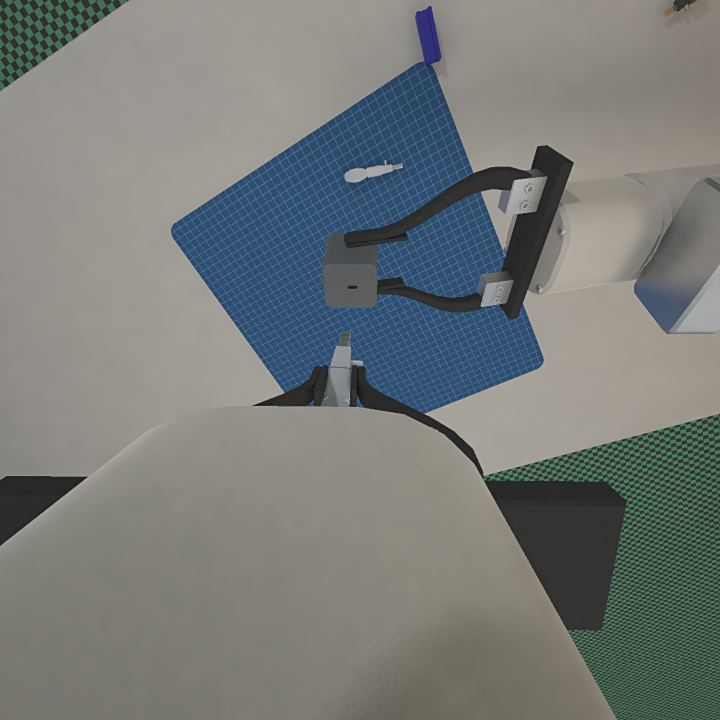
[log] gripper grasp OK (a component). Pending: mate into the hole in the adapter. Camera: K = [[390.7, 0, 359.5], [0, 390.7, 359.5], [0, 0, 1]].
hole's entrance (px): (352, 287)
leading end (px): (345, 333)
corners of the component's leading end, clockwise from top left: (340, 331), (351, 332), (351, 335), (340, 334)
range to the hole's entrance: 19.0 cm
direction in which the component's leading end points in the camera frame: [0.07, -0.73, 0.68]
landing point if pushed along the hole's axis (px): (349, 292)
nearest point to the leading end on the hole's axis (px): (349, 328)
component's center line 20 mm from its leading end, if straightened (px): (343, 367)

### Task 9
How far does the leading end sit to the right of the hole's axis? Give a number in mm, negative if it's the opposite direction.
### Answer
-1.3

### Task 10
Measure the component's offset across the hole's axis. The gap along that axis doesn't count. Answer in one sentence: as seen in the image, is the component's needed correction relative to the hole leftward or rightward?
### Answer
Its needed correction is rightward.

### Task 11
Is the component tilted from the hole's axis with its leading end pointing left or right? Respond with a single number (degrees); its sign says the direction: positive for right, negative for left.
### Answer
2

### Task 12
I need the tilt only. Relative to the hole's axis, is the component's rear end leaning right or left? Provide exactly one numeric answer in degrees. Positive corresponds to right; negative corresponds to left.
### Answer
-2

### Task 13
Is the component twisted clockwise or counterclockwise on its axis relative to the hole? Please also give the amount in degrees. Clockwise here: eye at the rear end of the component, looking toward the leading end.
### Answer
Can't tell exactly from this view: probably between 8° clockwise and 23° counterclockwise. I'd look again from closer, or from another side.

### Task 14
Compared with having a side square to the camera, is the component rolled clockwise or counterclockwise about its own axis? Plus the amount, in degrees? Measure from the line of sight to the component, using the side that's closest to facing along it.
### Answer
Can't tell exactly from this view: probably between 14° clockwise and 17° counterclockwise. A closer look or another angle would help.

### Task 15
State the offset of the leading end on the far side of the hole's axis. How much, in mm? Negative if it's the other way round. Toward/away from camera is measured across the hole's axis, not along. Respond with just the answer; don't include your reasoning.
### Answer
3.2

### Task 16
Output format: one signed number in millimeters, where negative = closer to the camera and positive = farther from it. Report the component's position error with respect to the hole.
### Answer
3.2

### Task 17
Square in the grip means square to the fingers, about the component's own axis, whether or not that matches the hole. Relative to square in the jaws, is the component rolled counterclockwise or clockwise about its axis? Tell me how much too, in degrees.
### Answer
Unclear from this view: somewhere between 14° clockwise and 17° counterclockwise. A closer look or another angle would help.

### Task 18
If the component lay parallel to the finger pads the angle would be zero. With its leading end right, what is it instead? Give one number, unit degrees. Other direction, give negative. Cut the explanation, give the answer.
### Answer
4
